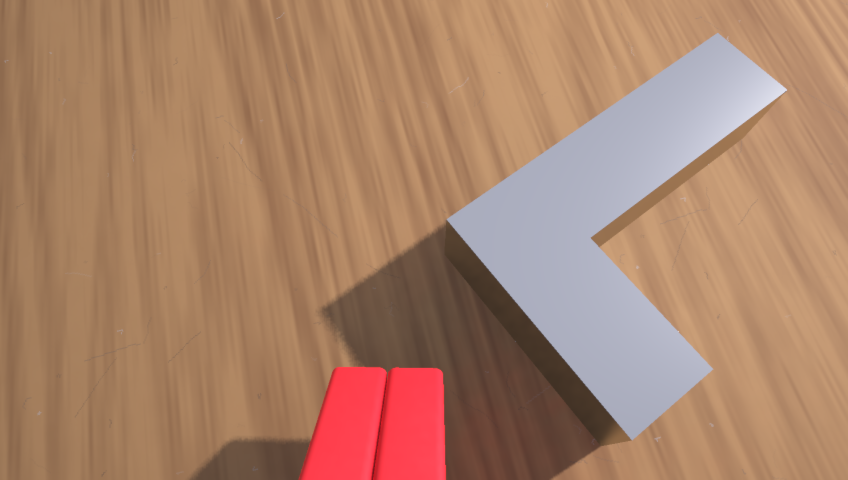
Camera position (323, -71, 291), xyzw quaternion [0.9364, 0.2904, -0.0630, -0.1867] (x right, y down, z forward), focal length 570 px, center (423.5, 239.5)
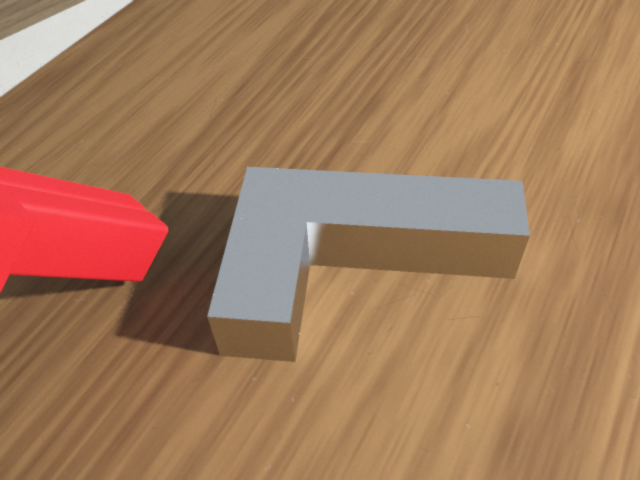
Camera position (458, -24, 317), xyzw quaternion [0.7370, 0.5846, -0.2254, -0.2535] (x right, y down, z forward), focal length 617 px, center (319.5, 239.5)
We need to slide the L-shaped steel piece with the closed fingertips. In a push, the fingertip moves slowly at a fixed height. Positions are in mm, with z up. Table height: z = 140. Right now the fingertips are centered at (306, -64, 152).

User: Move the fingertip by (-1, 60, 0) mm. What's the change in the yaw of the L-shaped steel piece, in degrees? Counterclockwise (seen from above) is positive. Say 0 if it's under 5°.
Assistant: -16

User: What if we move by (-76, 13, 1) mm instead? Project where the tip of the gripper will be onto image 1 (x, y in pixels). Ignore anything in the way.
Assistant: (191, 202)
